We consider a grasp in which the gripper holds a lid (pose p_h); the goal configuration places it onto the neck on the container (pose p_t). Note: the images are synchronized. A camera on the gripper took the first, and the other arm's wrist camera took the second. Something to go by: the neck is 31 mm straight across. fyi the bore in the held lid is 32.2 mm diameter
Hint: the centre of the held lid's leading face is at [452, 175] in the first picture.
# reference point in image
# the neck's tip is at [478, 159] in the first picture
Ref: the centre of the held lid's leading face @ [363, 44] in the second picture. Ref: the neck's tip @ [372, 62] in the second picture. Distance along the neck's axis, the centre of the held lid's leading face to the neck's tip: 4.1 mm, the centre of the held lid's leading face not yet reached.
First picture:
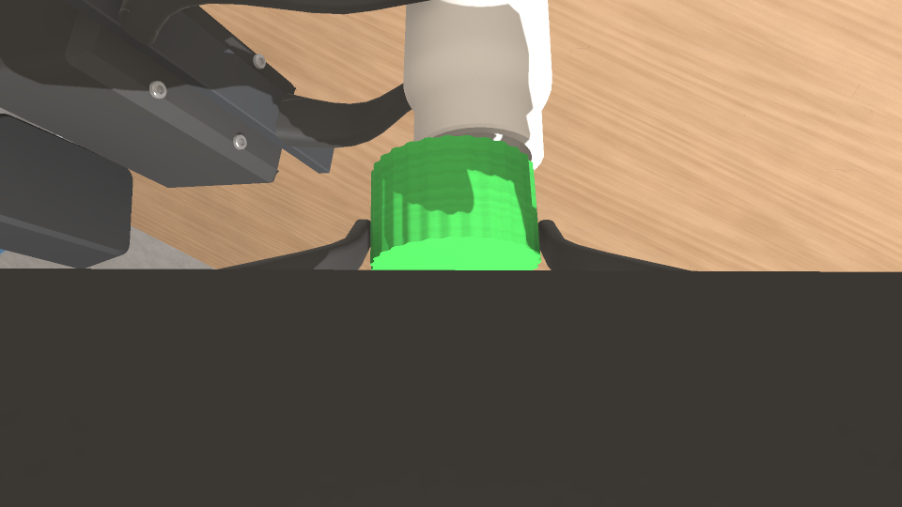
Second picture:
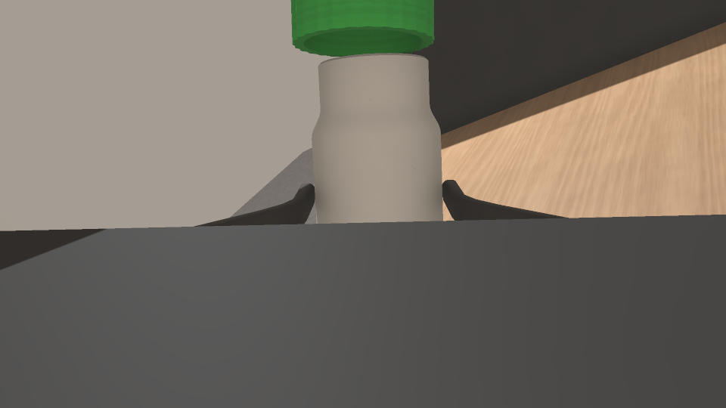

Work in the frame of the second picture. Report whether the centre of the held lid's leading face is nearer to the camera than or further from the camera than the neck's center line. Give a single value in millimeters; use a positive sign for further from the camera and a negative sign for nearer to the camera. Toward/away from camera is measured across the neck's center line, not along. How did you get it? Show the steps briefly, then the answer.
The second picture: leading end at [363, 44], neck at [372, 62]
The first picture: leading end at [452, 175], neck at [478, 159]
Let g be the gap along the axis, d the offset away from the second picture's camera, and s the offset to the right in the second picture
s ≈ -2.5 mm
In the second picture it looks 4.9 mm out along the axis: 0.99 g - 0.15 d = 4.9
In the first picture it looks -6.1 mm across the axis (right is positive): 0.93 d + 0.38 s = -6.1
Solving: g = 4.1 mm, d = -5.5 mm
Answer: -5.5

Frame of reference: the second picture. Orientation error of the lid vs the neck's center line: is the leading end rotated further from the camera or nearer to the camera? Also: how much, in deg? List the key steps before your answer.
Leading end at [363, 44]
10 mm back along its center line: [362, 5]
If it were straight, that would be at [361, 5]
The difference has a component of 0.3 px further from the camera
At about 0.98 px/mm, that's 0.3 / 0.98 = 0.3 mm
Its rear end leans asin(0.3 / 10) = 2° that way, so its leading end points nearer to the camera
Answer: 2° nearer

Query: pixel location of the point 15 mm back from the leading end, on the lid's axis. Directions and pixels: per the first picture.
[454, 235]

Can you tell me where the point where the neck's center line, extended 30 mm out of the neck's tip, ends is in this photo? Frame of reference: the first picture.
[479, 280]

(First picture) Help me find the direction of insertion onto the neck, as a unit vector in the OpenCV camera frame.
[0.01, -0.94, 0.34]

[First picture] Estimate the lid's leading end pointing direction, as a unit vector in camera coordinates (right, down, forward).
[-0.03, -0.95, 0.33]

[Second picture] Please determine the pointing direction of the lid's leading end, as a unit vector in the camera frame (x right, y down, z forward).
[0.02, 1.00, 0.09]

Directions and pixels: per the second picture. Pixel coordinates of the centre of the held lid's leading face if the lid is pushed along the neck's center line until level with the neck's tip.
[363, 59]

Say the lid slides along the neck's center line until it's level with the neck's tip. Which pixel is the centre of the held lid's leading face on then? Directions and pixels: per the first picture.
[452, 159]

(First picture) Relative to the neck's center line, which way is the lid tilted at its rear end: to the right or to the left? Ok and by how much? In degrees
2° right

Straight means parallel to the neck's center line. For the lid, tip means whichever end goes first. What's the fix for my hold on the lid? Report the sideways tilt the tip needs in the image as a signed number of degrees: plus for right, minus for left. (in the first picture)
2°
